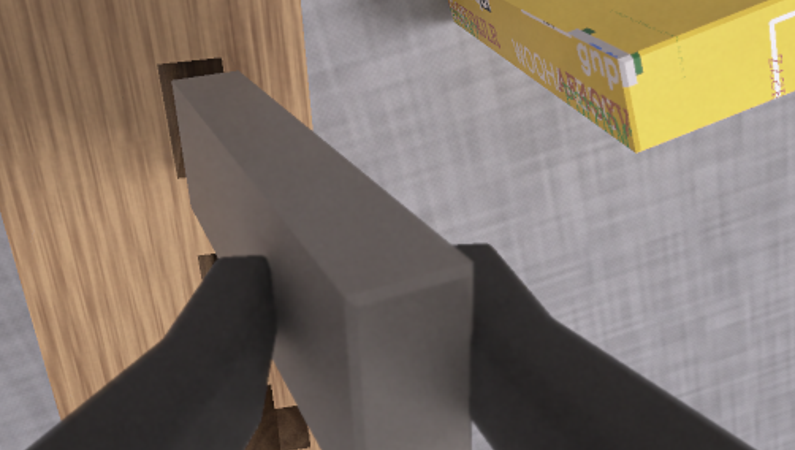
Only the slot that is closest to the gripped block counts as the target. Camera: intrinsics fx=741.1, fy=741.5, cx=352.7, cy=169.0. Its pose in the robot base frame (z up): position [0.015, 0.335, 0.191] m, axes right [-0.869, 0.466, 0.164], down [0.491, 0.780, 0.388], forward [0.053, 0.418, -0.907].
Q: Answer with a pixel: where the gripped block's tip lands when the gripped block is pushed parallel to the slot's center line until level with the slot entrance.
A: [213, 108]

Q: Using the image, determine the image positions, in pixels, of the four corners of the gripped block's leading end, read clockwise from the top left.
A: [175, 83], [233, 74], [247, 189], [193, 200]

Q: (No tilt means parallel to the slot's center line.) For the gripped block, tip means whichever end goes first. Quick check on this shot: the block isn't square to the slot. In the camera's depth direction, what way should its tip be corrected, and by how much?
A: Toward the camera, 4°

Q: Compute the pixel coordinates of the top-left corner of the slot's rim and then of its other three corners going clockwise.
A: [156, 64], [221, 57], [237, 171], [177, 178]

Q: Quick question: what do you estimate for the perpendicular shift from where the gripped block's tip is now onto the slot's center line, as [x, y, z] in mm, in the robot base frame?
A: [3.8, 0.5, 0.0]

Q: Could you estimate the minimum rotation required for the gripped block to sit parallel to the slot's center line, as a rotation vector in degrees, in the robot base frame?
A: [4, 13, 0]

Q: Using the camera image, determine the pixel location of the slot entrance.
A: [198, 119]

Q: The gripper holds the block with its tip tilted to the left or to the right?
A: The tip is tilted to the left.

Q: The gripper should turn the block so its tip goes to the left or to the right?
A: So the tip goes to the right.

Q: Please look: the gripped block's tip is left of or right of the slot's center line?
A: right

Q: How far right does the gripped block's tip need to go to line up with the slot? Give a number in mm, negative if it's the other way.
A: -3

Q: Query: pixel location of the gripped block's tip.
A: [213, 138]

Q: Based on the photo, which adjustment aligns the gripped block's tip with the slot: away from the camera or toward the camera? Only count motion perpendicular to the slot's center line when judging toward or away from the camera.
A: away

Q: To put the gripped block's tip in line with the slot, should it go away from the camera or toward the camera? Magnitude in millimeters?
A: away, 3 mm

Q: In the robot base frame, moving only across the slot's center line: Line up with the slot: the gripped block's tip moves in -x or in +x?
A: +x

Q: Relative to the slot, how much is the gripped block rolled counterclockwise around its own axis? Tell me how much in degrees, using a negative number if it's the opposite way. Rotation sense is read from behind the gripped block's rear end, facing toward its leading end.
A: -1

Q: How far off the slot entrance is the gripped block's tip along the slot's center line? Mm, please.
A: 17 mm

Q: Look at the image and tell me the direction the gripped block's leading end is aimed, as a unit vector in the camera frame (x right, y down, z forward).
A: [-0.38, -0.32, 0.87]
